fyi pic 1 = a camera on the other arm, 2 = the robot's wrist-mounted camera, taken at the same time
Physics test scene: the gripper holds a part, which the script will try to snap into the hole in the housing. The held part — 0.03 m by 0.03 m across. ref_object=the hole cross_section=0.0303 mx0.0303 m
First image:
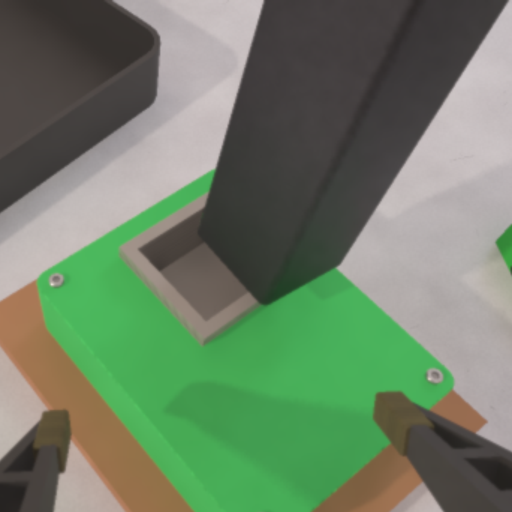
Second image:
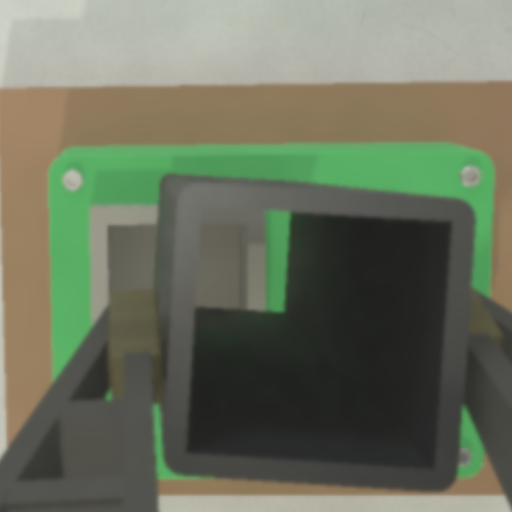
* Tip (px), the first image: (269, 246)
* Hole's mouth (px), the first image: (211, 257)
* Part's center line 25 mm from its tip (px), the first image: (300, 178)
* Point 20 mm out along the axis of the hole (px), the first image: (222, 211)
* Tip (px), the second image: (227, 248)
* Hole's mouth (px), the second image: (177, 292)
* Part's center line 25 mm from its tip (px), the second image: (237, 258)
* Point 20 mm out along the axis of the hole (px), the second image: (180, 314)
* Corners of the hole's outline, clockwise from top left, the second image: (107, 224), (247, 223), (247, 360), (109, 360)
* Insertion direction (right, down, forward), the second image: [0.03, -0.14, 0.99]
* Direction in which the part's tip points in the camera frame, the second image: [0.03, -0.04, 1.00]
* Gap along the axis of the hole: 7.1 mm
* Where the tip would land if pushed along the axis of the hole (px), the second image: (224, 242)
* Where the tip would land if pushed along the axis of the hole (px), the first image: (263, 261)
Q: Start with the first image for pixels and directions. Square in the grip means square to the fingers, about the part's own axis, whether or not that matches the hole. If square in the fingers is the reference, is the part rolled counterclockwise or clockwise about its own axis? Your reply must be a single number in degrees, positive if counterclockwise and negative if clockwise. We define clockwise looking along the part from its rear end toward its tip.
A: -7
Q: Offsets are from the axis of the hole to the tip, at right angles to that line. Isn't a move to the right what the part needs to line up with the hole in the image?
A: No
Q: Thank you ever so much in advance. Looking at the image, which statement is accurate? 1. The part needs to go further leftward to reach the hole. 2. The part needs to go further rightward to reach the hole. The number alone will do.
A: 1
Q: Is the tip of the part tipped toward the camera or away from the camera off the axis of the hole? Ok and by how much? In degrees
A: Toward, 5 deg
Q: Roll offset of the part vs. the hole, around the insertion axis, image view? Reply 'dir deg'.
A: cw 4
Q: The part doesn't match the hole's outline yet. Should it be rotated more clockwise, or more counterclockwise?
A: It should be rotated more counterclockwise.
